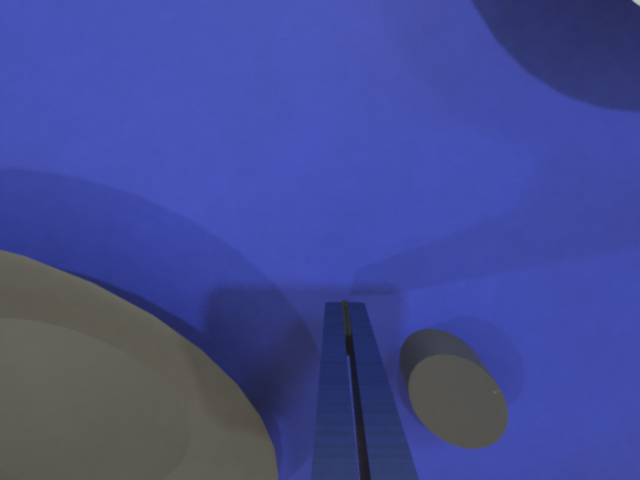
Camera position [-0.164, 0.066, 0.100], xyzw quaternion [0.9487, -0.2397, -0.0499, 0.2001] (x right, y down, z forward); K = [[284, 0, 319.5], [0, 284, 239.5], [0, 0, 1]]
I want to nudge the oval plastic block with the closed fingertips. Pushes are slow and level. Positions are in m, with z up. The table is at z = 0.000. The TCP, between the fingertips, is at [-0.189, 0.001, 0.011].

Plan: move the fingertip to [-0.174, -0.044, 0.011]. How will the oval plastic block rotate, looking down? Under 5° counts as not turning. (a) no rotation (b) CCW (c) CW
a

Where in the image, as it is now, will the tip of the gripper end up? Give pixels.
[419, 371]

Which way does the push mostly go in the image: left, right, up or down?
right

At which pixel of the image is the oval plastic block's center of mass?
[452, 391]

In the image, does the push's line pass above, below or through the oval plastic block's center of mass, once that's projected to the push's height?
Through it
